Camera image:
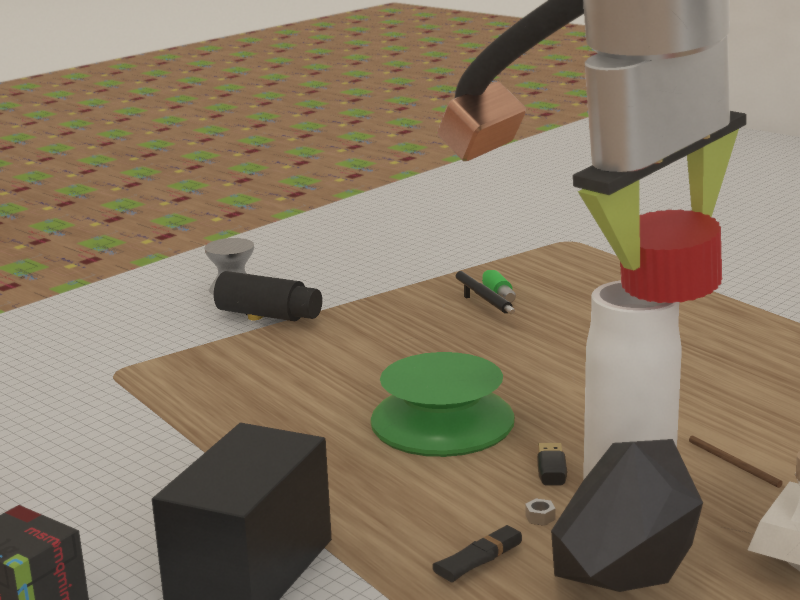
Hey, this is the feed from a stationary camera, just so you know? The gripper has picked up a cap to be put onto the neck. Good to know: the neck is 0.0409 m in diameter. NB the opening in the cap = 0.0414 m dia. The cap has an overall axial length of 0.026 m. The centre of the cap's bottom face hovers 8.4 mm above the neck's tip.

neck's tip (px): [635, 294]
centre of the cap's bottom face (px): [671, 280]
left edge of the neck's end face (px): [593, 293]
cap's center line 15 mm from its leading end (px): [670, 251]
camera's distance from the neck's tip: 63.4 cm
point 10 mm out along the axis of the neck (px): [636, 274]
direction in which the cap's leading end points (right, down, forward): [0.13, 0.89, 0.43]
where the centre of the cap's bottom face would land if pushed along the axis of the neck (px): [670, 297]
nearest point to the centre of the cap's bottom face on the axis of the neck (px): [636, 278]
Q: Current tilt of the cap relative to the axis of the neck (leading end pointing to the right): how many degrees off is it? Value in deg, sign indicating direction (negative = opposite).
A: 5
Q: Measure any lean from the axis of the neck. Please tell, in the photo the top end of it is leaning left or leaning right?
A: left
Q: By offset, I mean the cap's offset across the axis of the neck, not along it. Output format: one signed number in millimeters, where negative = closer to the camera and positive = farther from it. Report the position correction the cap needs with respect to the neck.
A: 2.0
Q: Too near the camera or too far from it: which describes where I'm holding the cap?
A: Too near the camera.
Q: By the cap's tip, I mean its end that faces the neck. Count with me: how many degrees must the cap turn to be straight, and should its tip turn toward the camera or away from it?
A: 5 degrees, toward the camera.
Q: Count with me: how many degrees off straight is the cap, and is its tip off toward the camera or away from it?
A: 5 degrees, away from the camera.
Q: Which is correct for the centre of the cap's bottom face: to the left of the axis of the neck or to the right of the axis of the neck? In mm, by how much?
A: 16.3 mm right
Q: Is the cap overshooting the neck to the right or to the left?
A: right
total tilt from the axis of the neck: 7°
